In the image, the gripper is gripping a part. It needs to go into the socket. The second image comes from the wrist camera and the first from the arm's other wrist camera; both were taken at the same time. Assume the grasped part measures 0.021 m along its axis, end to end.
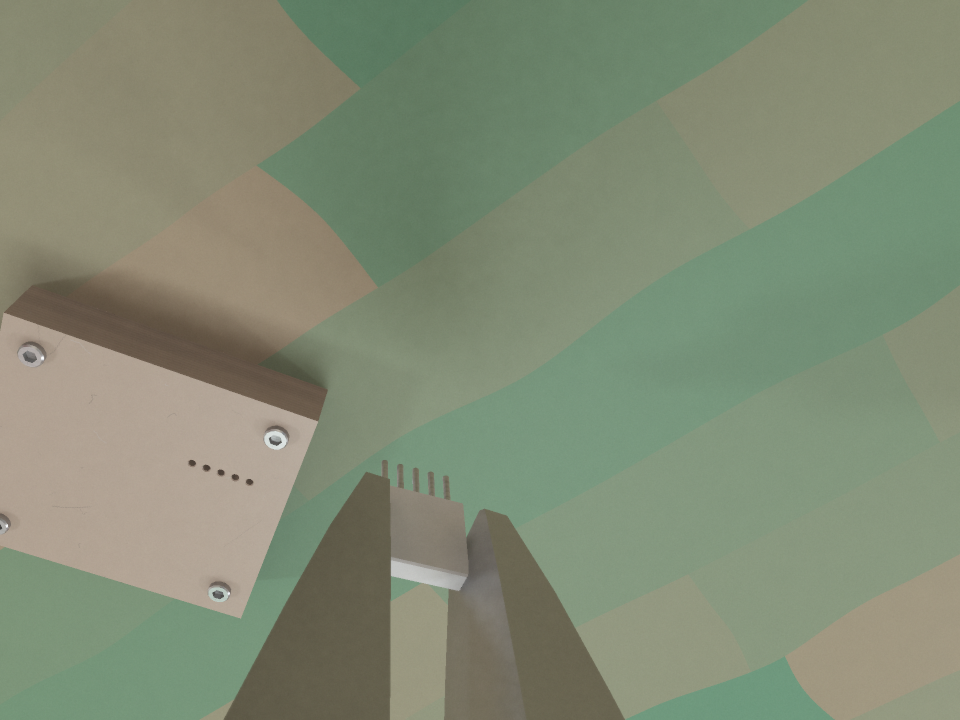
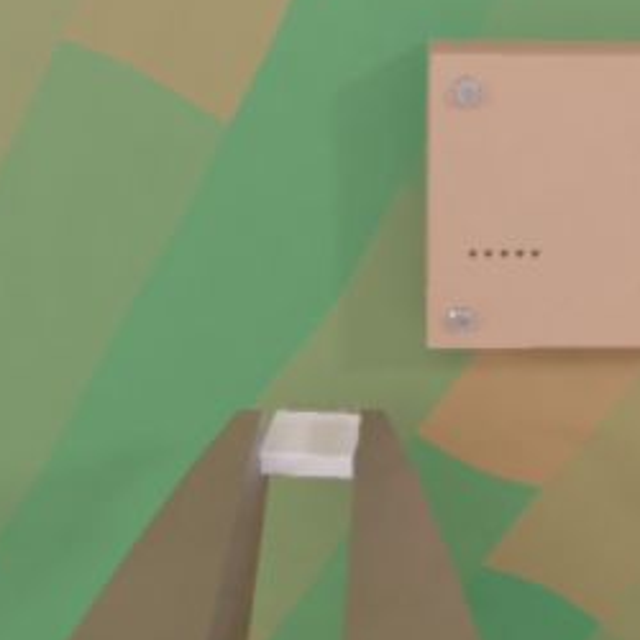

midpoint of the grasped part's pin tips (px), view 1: (415, 470)

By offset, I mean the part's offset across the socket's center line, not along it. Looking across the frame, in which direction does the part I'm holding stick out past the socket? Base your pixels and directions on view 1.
To the right.

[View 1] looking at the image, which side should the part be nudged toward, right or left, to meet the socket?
left
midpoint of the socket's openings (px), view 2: (504, 254)
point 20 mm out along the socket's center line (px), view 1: (186, 550)
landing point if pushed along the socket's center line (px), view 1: (420, 432)

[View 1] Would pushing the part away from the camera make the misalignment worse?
No
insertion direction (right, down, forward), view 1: [0.02, -0.49, 0.87]
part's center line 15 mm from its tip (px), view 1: (417, 540)
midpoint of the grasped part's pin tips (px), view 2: (328, 404)
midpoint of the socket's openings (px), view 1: (220, 473)
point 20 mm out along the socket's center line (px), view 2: (518, 303)
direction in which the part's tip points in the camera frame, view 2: [0.05, -0.42, 0.91]
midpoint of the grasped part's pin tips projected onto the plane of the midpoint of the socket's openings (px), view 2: (329, 374)

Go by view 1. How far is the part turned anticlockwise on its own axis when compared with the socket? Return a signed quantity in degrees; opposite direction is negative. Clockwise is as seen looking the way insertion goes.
0

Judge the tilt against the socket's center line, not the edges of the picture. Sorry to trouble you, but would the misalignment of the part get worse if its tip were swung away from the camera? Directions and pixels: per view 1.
No
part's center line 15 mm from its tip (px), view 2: (313, 446)

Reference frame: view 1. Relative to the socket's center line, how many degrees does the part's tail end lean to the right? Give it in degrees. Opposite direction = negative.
+7

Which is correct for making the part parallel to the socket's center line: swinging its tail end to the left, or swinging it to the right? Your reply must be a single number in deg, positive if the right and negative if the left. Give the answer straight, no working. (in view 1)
-7
